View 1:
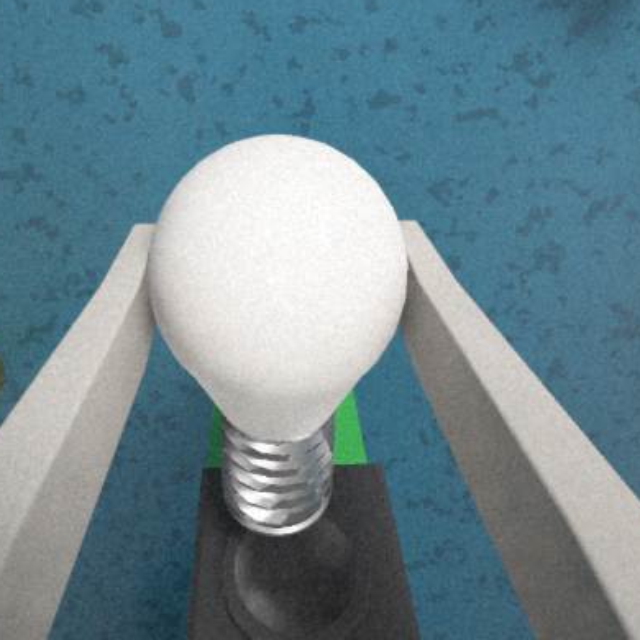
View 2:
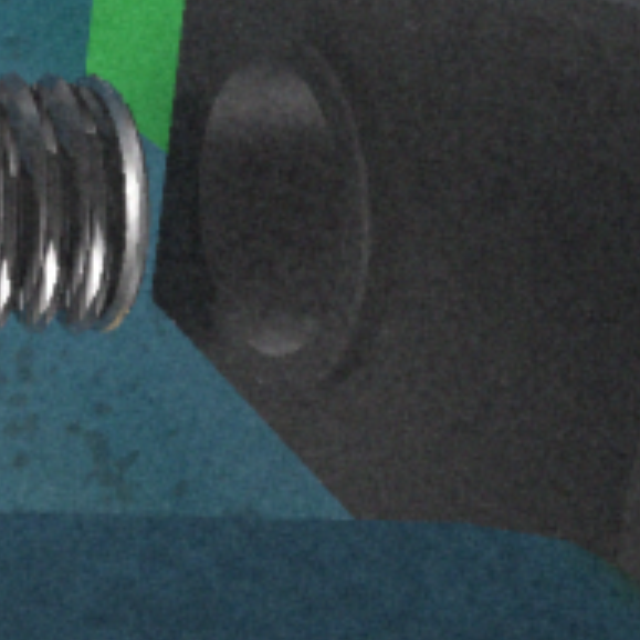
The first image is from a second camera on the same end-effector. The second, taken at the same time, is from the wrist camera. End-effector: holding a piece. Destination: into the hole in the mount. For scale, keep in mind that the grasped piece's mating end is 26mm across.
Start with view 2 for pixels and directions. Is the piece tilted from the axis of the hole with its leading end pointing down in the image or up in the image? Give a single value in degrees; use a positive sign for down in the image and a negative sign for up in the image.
0
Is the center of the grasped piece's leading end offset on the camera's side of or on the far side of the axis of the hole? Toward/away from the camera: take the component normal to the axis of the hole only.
Far side
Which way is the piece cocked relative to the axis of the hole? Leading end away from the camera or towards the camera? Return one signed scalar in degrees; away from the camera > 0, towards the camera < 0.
0
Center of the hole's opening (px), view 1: (295, 565)
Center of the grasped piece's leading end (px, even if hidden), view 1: (277, 485)
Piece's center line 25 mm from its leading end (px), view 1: (277, 394)
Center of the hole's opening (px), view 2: (262, 204)
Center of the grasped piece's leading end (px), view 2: (102, 202)
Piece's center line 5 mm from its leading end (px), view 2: (53, 201)
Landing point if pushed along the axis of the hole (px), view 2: (211, 205)
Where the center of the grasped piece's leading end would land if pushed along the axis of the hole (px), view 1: (277, 522)
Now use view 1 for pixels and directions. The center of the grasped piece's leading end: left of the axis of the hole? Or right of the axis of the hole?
Left
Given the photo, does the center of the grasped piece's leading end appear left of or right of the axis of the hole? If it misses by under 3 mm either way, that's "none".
Left
